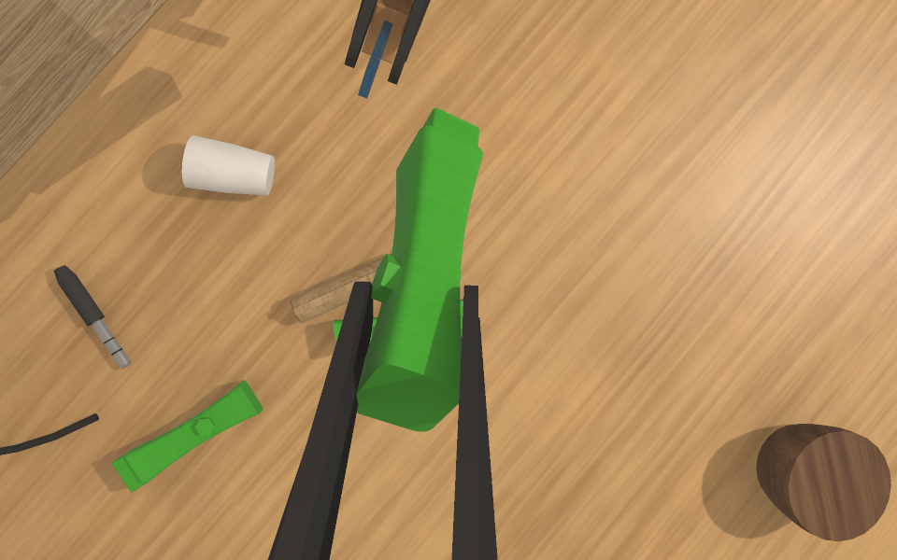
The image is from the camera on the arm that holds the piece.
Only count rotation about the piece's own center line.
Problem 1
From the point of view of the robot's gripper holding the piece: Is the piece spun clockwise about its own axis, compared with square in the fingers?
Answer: yes

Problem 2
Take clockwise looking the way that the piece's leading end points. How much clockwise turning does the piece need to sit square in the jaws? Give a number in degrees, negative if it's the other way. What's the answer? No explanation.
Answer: -26

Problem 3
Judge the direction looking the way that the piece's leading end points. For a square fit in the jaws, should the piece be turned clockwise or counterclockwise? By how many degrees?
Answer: counterclockwise, 26°

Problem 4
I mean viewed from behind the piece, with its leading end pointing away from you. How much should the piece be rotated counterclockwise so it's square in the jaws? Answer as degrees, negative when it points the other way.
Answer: 26
